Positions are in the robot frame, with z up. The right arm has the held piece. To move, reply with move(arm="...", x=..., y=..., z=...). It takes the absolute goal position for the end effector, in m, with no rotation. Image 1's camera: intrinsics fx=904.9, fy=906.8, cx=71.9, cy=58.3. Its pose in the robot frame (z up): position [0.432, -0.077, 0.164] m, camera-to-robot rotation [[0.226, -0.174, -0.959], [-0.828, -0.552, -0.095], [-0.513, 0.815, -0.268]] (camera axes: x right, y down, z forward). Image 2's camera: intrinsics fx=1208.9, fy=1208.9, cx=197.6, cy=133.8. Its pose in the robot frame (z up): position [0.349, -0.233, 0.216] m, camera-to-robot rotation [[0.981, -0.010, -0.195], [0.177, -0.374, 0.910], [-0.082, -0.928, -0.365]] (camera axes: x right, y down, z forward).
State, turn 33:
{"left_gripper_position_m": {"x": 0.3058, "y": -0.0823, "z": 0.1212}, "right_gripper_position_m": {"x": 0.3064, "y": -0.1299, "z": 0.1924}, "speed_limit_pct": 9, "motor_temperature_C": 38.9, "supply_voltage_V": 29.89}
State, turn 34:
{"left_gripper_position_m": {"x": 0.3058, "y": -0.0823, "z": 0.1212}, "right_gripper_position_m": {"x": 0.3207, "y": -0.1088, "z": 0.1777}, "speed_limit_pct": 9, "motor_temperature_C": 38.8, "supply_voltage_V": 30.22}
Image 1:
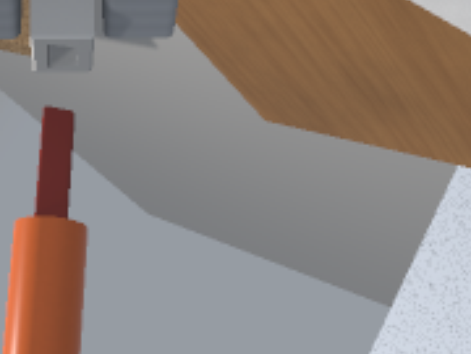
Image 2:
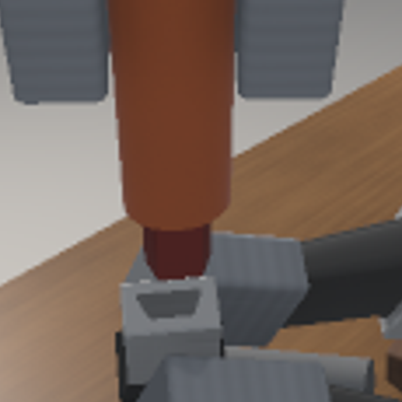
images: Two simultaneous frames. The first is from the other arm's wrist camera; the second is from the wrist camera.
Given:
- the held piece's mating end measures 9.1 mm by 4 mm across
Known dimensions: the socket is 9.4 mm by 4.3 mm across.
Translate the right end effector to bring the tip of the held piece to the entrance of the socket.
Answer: move(arm="right", x=0.3180, y=-0.1051, z=0.1699)
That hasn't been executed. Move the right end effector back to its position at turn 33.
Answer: move(arm="right", x=0.3064, y=-0.1299, z=0.1924)
